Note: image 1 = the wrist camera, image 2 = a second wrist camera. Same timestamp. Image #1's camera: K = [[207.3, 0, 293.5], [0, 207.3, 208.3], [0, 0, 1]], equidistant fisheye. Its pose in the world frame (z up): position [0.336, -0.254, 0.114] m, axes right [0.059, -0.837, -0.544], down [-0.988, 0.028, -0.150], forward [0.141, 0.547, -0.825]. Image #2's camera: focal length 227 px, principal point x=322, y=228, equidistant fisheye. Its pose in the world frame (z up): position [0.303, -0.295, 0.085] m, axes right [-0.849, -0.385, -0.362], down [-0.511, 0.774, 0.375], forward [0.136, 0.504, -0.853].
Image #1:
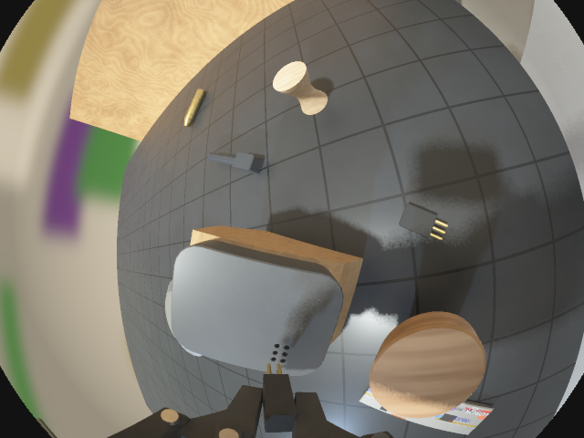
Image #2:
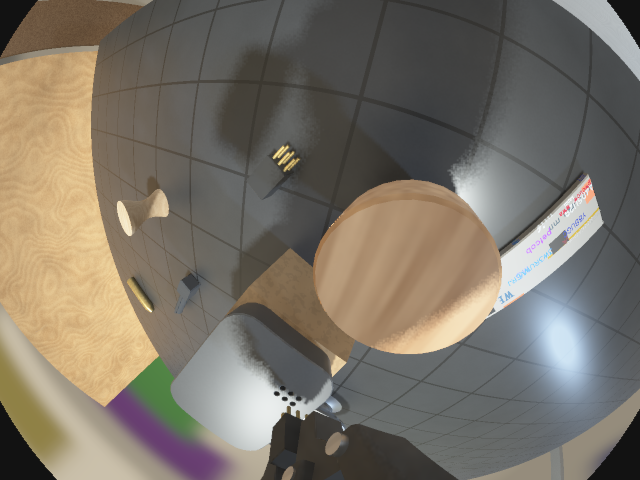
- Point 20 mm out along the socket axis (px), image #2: x=280, y=434
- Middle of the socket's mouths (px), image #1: x=280, y=353
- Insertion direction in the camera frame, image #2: [-0.02, 0.09, 1.00]
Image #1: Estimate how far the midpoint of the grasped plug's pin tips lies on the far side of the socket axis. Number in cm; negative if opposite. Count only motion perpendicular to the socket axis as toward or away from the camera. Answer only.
0.47
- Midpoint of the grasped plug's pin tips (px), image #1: x=273, y=371
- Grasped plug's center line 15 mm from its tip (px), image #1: x=277, y=401
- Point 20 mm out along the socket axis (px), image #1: x=278, y=391
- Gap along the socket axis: 0.53 cm
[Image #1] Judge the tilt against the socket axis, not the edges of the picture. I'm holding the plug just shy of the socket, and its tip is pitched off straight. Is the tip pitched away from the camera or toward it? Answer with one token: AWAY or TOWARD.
TOWARD
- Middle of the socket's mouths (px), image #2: x=287, y=396
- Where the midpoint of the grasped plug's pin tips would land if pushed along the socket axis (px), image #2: x=296, y=405
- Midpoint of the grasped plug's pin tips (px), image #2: x=295, y=414
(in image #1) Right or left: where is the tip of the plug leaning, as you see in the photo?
left
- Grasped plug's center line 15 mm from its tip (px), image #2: x=295, y=442
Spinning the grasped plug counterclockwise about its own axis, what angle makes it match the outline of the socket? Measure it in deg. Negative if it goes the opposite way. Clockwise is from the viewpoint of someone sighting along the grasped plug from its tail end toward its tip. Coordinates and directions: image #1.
-7
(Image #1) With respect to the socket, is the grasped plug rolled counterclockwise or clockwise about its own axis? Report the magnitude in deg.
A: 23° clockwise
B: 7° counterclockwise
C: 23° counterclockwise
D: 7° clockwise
B
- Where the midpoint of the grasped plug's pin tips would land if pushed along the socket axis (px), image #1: x=273, y=362
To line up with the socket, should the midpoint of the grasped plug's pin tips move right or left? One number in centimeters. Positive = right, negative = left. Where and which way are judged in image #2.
-0.34
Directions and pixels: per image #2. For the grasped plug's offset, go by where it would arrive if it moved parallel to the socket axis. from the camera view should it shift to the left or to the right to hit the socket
to the left
